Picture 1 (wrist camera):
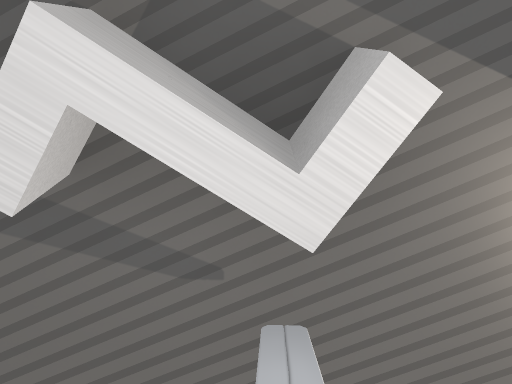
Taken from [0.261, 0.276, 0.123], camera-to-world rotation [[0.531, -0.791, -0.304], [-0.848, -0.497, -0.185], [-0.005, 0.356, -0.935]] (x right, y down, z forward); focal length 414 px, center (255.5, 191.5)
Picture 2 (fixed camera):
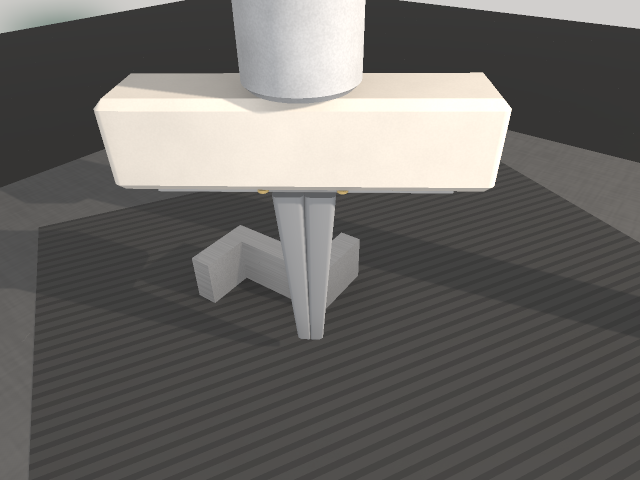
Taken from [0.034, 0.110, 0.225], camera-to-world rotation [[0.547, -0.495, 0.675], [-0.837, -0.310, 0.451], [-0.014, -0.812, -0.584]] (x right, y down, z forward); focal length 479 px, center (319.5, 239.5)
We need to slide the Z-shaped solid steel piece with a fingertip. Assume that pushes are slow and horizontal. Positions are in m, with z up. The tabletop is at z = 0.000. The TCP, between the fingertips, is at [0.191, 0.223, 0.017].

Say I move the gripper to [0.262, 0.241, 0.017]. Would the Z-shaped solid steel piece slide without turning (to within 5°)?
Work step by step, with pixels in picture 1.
The push goes from [283, 330] to [376, 107].
In picture 1, it goes mostly up.
The center of mass is at [196, 125].
The push's line passes right of the center of mass.
Pushing up, right of the center of mass, turns it counterclockwise.
Answer: No.
